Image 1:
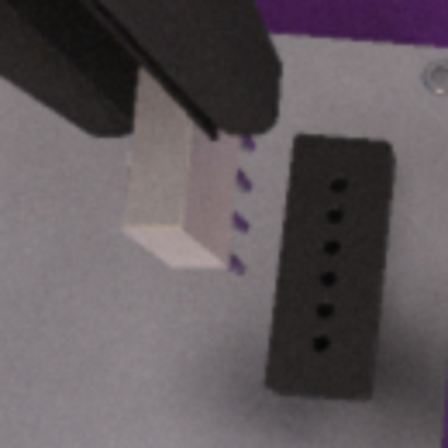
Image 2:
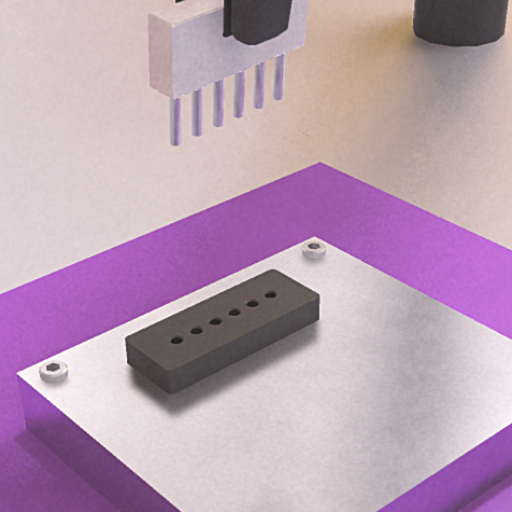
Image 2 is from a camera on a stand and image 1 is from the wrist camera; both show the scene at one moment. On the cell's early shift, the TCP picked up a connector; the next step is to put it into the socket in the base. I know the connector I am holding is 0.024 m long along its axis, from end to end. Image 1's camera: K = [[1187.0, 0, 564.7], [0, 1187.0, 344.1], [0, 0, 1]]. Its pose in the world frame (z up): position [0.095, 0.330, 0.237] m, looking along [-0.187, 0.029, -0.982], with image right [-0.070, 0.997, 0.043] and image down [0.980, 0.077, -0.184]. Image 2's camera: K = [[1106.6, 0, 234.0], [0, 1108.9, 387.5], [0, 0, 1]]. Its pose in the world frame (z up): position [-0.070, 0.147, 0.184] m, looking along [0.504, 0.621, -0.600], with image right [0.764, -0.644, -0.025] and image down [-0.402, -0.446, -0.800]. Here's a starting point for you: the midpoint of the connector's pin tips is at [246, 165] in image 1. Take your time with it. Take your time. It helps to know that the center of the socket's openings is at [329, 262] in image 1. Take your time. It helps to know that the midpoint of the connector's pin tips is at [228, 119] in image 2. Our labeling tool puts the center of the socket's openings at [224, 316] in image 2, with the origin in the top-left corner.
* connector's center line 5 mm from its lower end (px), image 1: [231, 149]
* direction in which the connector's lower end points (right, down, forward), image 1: [0.07, 0.22, 0.97]
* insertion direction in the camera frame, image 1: [-0.04, 0.18, 0.98]
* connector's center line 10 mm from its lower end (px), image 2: [229, 68]
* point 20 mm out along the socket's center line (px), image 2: [221, 231]
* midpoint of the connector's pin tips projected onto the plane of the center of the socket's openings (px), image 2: [234, 322]
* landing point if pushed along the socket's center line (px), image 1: [309, 260]
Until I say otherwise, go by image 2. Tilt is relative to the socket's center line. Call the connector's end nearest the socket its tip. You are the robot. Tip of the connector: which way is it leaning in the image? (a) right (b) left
b
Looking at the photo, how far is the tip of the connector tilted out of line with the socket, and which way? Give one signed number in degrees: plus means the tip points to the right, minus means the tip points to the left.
-3°
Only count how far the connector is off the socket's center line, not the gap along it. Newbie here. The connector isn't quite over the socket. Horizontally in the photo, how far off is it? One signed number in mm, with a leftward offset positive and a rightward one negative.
-1.9 mm
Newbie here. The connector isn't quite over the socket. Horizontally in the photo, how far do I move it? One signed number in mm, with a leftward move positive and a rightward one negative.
+1.9 mm
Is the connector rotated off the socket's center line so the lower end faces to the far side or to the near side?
far side
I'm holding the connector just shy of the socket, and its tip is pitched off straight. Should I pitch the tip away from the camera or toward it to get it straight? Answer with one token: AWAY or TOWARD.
TOWARD
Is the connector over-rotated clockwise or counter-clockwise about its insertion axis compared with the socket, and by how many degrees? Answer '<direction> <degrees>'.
counter-clockwise 3
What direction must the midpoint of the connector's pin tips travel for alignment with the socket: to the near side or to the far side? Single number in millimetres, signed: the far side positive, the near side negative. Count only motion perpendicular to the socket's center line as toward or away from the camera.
2.4
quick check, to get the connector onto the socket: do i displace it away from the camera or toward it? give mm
away from the camera, 2.4 mm
